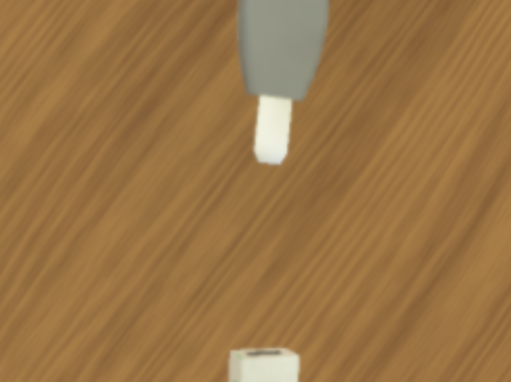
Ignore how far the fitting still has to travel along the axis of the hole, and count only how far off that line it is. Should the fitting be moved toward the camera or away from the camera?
toward the camera
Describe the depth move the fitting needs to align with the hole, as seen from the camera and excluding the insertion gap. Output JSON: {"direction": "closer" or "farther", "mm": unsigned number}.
{"direction": "closer", "mm": 3.1}
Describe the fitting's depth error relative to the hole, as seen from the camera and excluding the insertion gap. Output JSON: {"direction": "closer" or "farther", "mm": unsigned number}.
{"direction": "farther", "mm": 3.1}
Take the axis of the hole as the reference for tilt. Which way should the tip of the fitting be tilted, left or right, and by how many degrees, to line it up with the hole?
Right, 4 degrees
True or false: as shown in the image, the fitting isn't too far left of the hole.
False
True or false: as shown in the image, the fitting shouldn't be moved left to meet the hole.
True
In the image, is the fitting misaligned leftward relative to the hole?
Yes
